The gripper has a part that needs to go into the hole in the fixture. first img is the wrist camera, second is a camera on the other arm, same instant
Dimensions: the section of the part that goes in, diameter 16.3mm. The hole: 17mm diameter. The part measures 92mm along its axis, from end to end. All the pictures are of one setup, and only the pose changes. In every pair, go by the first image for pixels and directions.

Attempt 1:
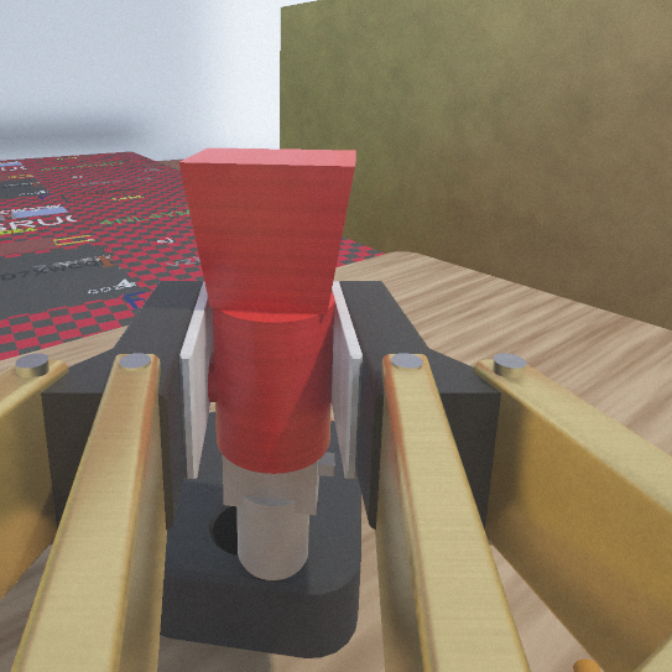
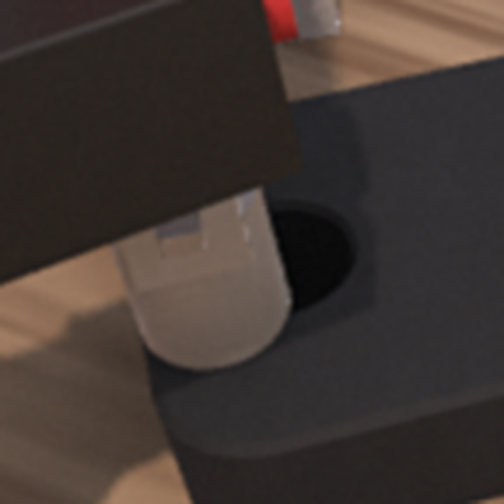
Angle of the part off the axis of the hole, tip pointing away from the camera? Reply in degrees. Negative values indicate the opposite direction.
0.0

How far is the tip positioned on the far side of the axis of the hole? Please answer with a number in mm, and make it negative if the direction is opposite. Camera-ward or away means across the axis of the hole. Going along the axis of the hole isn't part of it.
-8.8
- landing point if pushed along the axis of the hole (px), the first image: (273,553)
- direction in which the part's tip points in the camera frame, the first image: [0.00, 0.96, 0.26]

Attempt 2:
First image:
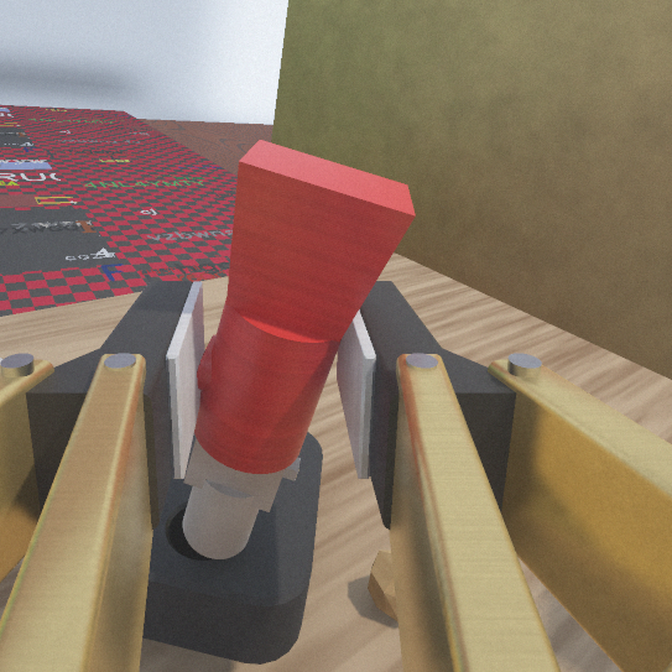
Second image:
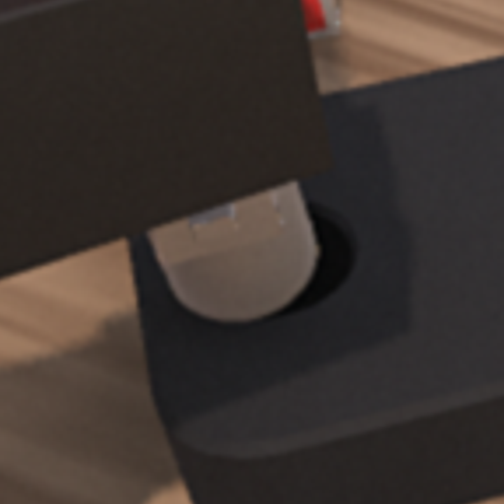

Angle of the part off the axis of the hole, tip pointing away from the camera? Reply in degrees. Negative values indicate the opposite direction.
+3.5

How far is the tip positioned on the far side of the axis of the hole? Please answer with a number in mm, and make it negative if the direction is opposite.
-4.0
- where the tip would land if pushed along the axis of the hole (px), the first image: (214,542)
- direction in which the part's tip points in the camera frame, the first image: [-0.26, 0.90, 0.35]

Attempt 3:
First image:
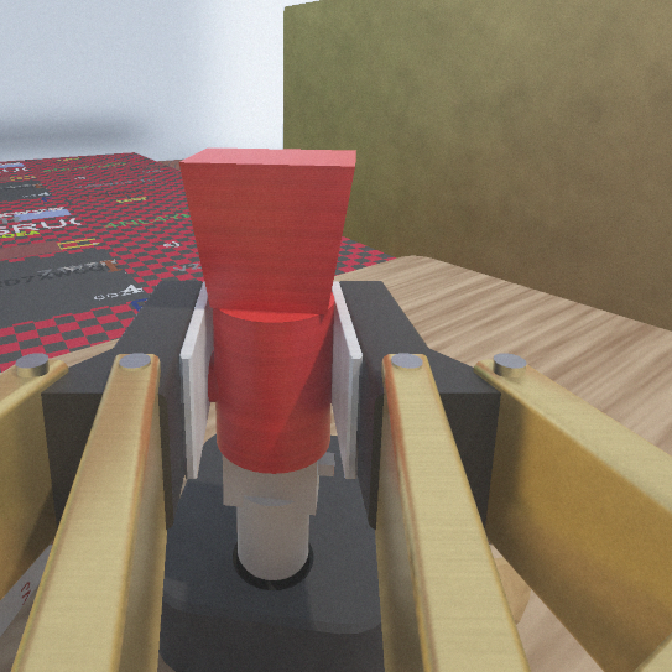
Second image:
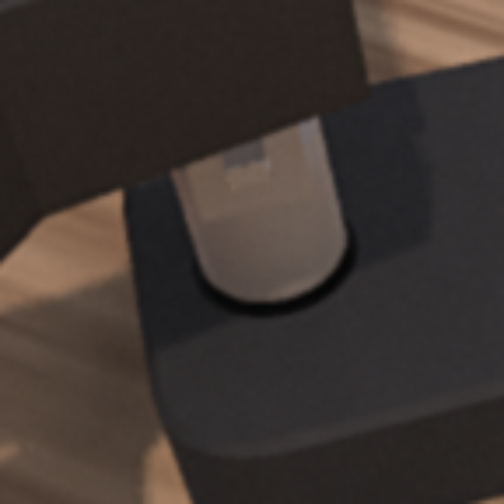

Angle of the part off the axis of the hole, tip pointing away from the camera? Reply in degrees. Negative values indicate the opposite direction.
0.0

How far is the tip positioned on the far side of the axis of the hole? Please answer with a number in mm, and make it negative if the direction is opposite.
0.0
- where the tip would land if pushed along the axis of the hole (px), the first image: (273,555)
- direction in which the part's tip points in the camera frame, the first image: [0.00, 0.96, 0.26]

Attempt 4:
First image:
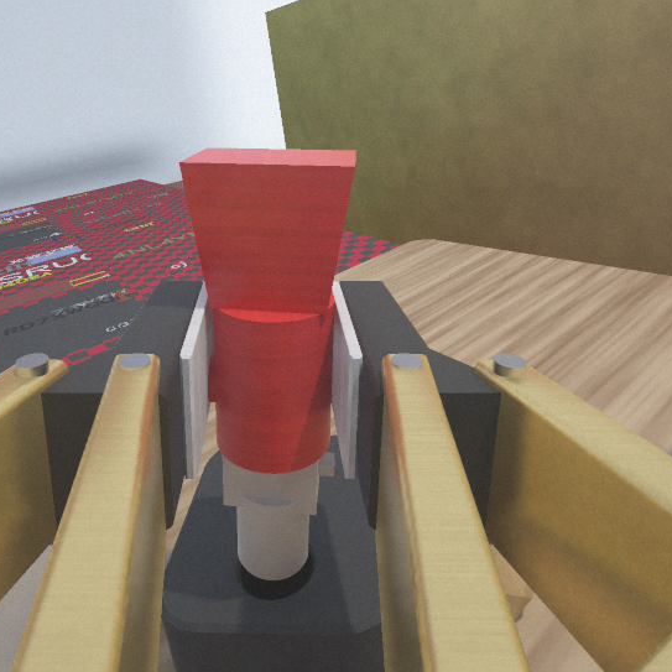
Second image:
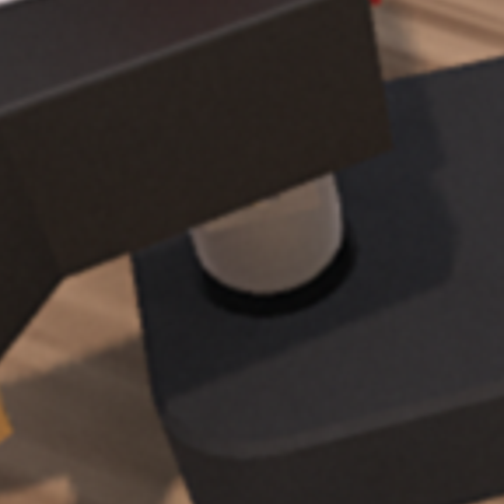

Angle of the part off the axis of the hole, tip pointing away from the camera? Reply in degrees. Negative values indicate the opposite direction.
+1.8

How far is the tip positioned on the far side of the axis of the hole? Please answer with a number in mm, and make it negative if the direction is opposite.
0.0
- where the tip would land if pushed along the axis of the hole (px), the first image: (275,564)
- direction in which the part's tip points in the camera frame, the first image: [0.00, 0.96, 0.26]
